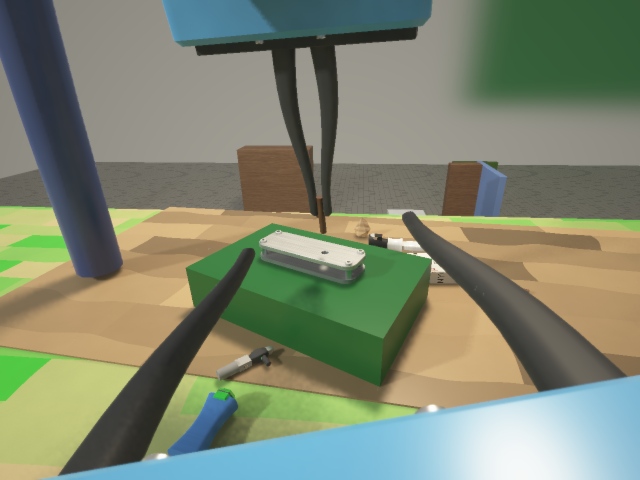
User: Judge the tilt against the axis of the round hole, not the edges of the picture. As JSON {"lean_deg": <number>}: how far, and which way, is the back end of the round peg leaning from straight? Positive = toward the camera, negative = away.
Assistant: {"lean_deg": 10}
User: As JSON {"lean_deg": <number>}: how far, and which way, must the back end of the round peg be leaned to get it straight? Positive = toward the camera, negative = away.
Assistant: {"lean_deg": -10}
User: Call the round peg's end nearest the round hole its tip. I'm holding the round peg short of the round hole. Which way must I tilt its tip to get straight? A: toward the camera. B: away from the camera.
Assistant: A
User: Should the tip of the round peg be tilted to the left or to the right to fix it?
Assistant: The tip should be tilted to the left.
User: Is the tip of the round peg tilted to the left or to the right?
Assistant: The tip is tilted to the right.
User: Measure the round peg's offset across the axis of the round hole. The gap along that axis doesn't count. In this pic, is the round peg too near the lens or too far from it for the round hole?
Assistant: Too near
